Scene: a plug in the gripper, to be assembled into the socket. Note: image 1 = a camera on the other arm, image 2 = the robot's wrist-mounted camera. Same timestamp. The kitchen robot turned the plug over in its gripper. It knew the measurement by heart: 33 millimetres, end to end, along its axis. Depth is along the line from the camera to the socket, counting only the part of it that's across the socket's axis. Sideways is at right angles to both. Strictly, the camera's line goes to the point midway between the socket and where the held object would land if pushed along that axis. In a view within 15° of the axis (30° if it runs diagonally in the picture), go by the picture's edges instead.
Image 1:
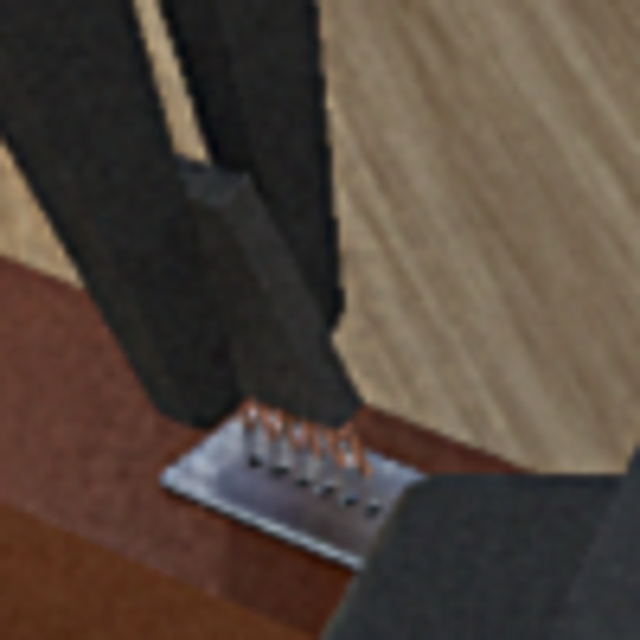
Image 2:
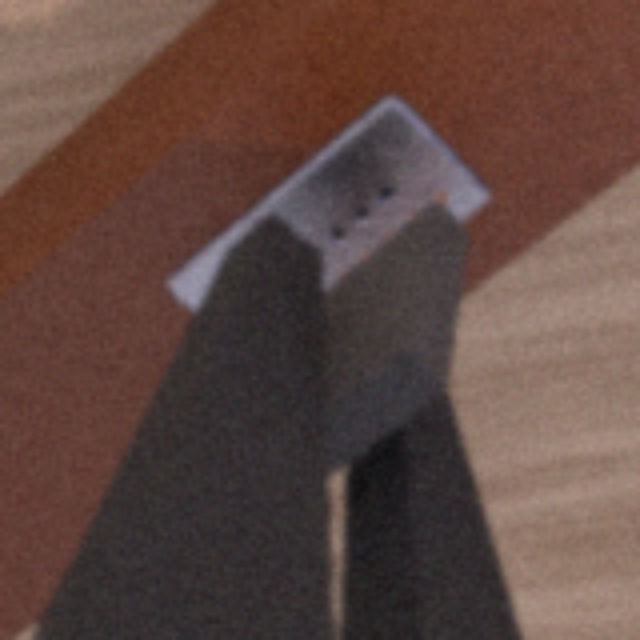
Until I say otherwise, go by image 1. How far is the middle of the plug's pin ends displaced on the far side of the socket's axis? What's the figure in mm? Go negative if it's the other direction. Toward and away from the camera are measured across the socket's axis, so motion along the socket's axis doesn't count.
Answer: +4

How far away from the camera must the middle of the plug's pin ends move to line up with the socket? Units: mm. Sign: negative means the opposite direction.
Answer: -4

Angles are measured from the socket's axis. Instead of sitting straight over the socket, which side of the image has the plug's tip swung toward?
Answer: Right

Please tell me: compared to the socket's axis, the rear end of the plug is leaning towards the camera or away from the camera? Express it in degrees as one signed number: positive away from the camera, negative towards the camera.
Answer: -6

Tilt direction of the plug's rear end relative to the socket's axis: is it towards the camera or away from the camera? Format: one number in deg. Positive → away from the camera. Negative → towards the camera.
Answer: -6
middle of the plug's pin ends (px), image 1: (308, 450)
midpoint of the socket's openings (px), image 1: (314, 484)
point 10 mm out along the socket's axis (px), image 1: (286, 390)
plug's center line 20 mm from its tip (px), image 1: (219, 283)
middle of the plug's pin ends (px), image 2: (380, 247)
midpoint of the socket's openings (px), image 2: (325, 244)
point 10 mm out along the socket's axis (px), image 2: (324, 311)
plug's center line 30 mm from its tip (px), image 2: (334, 420)
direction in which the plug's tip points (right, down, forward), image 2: [0.15, -0.37, 0.92]
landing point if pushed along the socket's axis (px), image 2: (380, 244)
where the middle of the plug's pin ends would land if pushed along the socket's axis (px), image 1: (309, 453)
